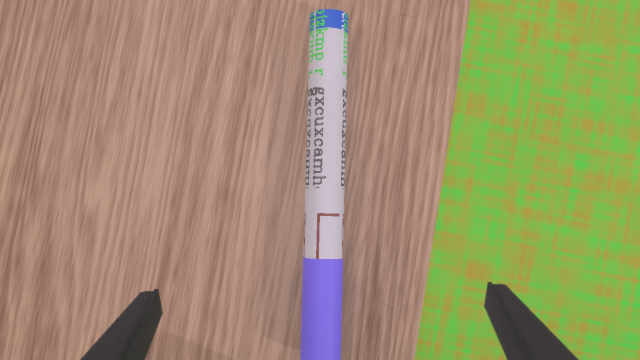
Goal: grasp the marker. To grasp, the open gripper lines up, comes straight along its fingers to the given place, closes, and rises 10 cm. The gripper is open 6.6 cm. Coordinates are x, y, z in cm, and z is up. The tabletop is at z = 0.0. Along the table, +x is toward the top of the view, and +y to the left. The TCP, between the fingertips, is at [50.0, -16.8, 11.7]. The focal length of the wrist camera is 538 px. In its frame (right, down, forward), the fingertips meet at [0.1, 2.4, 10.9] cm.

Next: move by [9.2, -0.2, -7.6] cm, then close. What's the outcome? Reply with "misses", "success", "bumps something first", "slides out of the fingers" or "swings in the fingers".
misses
